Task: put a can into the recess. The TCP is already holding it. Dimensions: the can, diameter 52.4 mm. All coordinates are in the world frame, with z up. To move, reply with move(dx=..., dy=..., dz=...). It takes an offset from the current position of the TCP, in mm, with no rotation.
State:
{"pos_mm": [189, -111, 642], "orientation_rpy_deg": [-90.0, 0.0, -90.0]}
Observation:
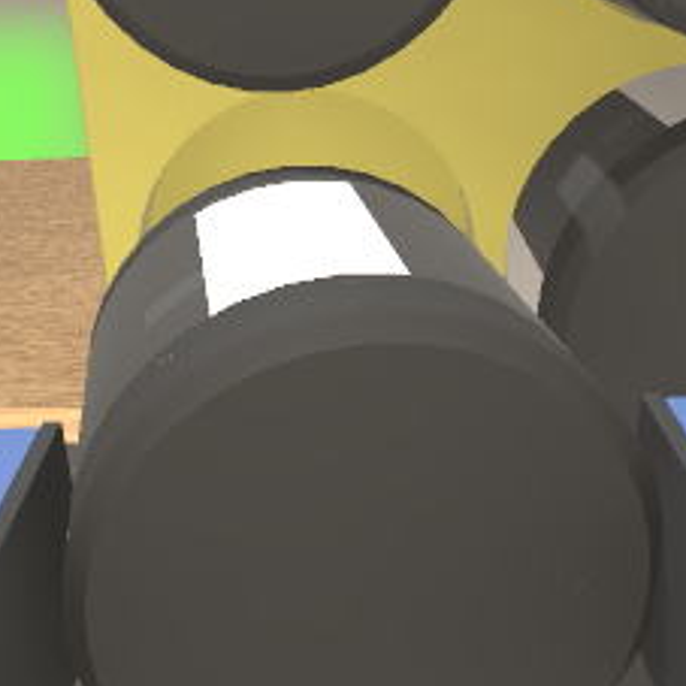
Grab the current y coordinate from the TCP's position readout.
-111

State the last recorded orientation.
[-90.0, 0.0, -90.0]
